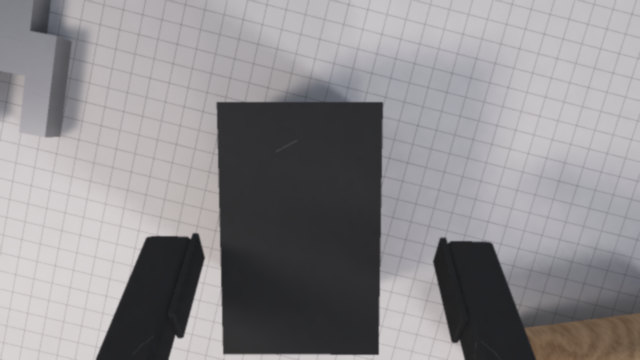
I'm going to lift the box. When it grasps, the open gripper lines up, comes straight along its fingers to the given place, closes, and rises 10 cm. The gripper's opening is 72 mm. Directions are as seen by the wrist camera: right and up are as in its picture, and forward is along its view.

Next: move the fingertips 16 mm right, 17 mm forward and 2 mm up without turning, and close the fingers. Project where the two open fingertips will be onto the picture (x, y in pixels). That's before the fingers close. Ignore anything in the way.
(260, 231) and (468, 235)

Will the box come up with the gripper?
No

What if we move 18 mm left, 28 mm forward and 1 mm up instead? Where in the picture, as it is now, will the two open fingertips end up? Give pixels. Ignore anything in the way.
(174, 231) and (368, 234)

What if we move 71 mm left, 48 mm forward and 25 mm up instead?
(64, 168) and (236, 171)

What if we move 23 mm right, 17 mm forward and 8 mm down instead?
(283, 262) and (490, 265)

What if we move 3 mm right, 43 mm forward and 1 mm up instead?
(238, 226) and (414, 229)

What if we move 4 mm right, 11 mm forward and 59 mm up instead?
(224, 63) and (440, 66)

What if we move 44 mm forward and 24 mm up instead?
(231, 170) and (407, 173)

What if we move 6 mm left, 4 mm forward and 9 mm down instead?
(186, 270) and (413, 274)
